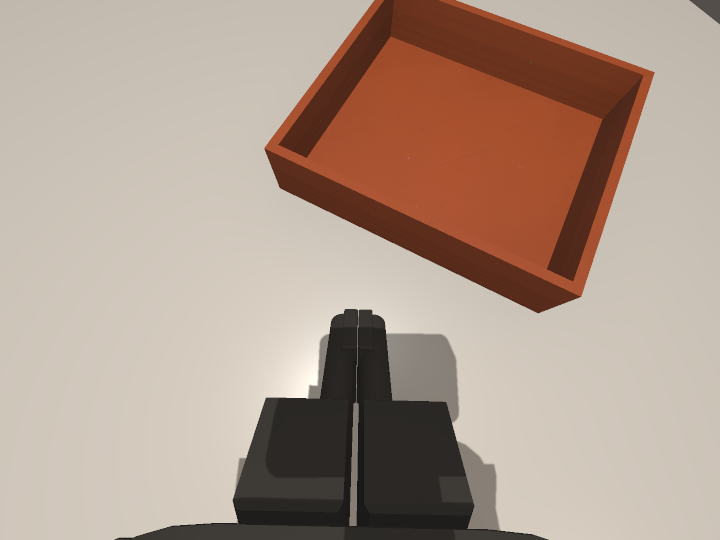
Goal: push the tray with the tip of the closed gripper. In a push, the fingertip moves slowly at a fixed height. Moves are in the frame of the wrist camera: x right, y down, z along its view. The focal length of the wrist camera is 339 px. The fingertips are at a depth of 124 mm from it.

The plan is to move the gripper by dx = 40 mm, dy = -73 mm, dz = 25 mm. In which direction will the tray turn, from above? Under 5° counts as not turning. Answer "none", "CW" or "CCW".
none

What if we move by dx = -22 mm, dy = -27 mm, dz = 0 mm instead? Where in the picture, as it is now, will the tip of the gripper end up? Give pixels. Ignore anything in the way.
[297, 262]
